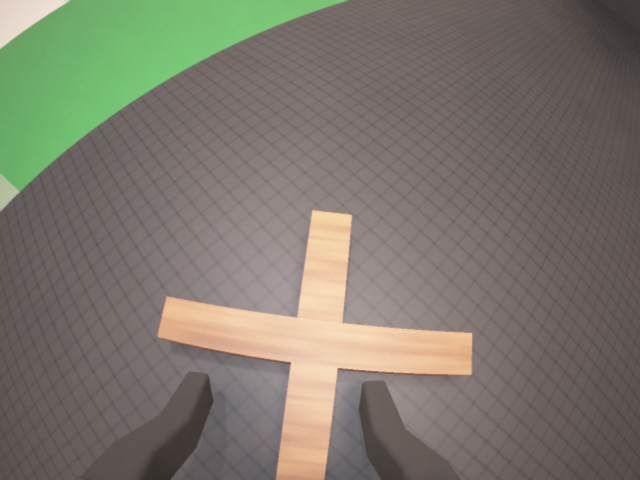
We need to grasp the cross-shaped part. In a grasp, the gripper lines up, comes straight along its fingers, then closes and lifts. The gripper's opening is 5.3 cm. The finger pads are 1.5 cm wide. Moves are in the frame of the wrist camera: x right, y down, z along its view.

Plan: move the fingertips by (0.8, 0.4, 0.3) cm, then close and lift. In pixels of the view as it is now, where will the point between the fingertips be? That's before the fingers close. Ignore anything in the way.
(309, 401)

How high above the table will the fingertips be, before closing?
1.1 cm

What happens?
It's held firmly, and lifts cleanly.
